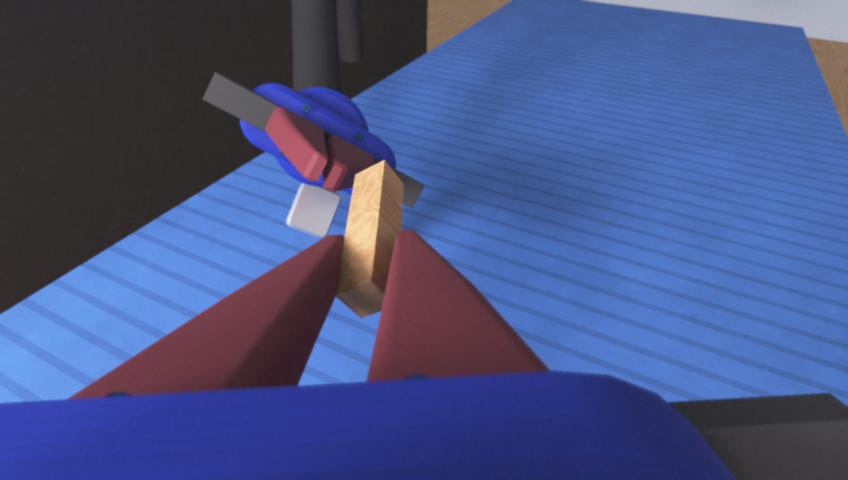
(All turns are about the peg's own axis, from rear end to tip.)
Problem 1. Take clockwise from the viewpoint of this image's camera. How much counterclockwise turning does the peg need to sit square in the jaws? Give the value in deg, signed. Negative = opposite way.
-27
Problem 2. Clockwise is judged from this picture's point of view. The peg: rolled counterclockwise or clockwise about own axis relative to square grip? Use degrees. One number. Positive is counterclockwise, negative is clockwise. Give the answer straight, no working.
27
